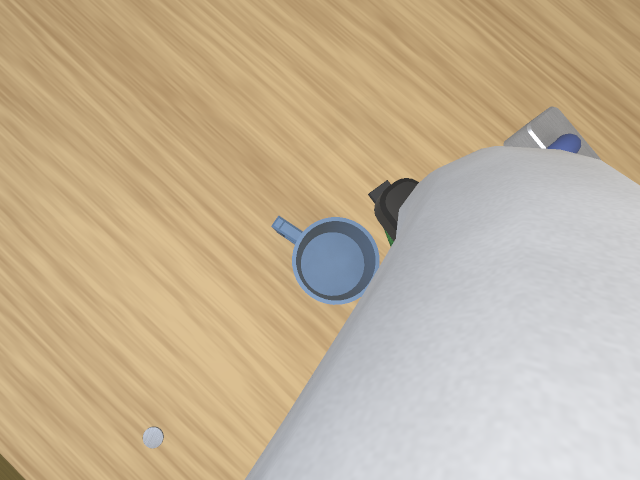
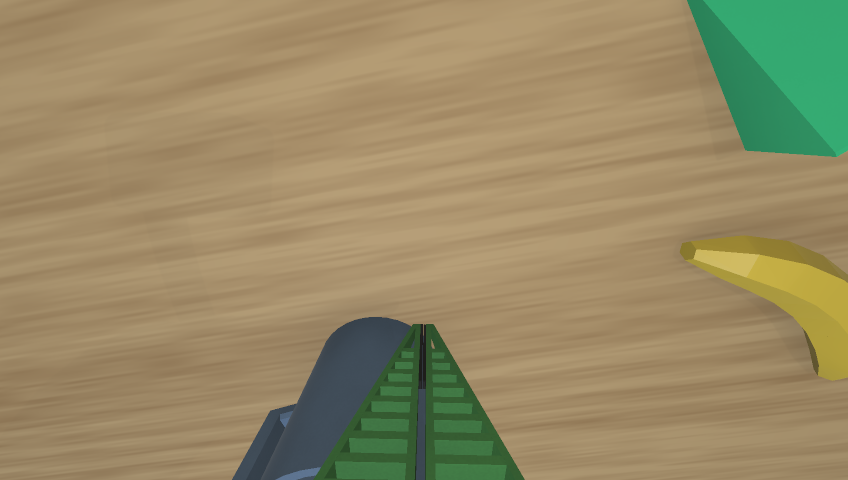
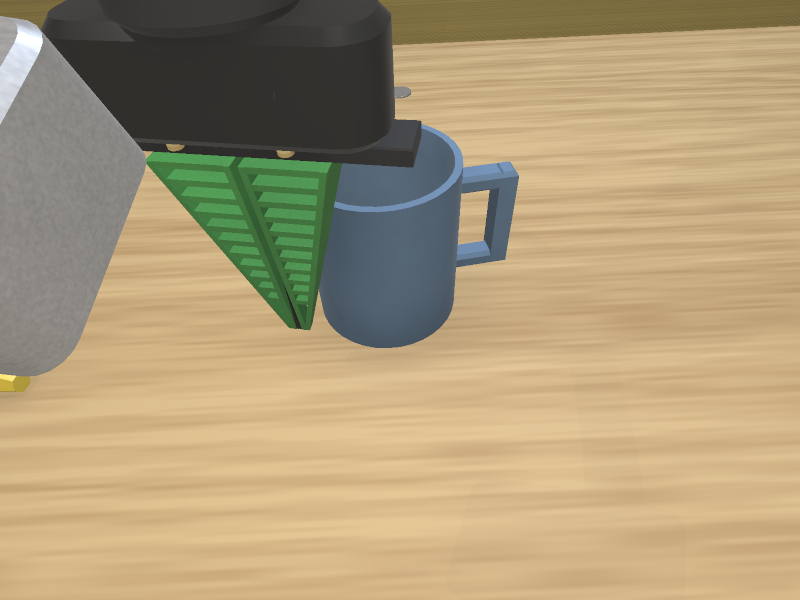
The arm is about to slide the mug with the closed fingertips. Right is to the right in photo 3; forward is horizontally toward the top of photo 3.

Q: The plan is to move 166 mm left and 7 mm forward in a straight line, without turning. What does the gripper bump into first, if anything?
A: Nothing
